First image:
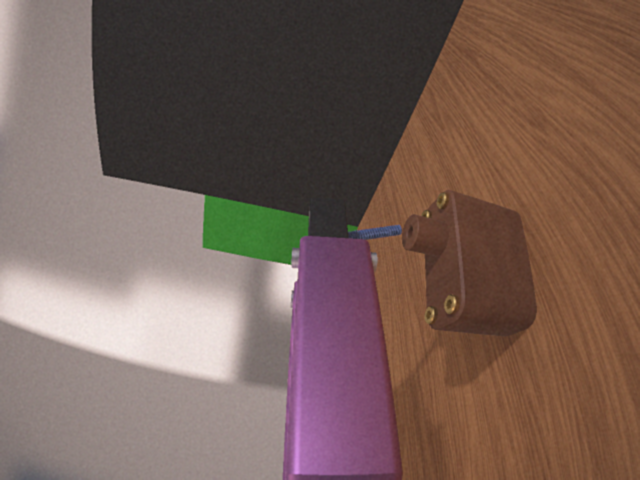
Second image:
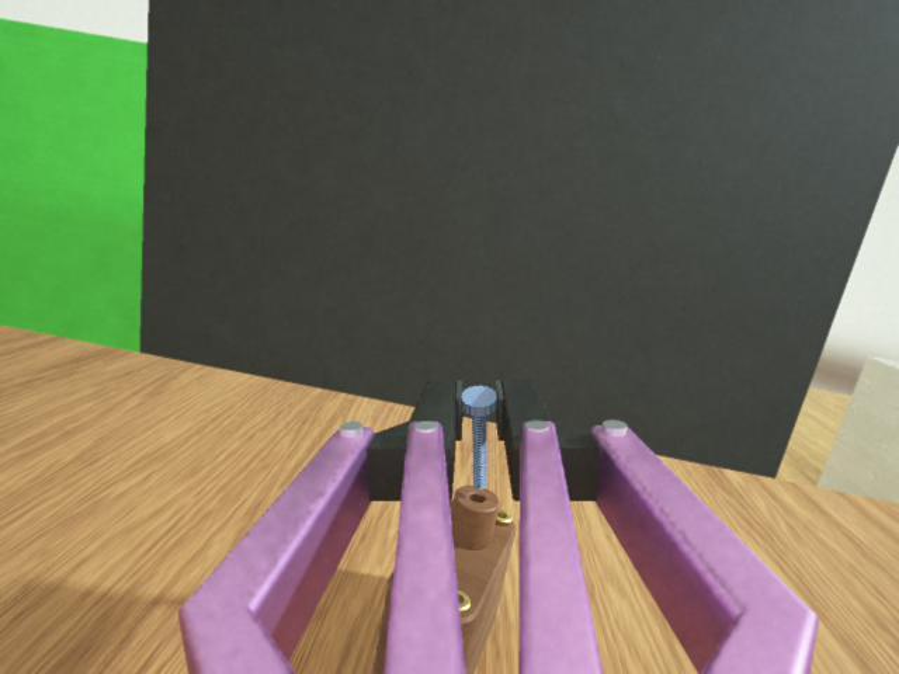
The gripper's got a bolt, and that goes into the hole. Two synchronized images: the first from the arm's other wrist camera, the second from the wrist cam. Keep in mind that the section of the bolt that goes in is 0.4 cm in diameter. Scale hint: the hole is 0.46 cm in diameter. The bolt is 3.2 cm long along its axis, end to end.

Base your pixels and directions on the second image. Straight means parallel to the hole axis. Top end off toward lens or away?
toward

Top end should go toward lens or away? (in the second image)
away

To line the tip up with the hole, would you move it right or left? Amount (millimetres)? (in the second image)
0.0 mm

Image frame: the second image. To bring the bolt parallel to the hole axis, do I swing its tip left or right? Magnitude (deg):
9° left

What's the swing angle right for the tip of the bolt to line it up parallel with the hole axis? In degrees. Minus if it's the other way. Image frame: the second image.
-9
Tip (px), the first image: (399, 229)
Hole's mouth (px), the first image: (409, 231)
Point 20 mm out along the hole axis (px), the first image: (358, 220)
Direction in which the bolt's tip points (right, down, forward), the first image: [0.96, -0.13, 0.24]
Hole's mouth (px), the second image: (477, 497)
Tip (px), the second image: (479, 485)
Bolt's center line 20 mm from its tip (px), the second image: (479, 431)
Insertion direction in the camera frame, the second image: [-0.17, 0.95, 0.25]
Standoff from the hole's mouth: 4.0 mm
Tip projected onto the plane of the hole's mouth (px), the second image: (477, 497)
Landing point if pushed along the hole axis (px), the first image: (409, 232)

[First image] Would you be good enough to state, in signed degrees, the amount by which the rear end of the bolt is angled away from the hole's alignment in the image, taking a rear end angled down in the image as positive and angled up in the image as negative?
+18°
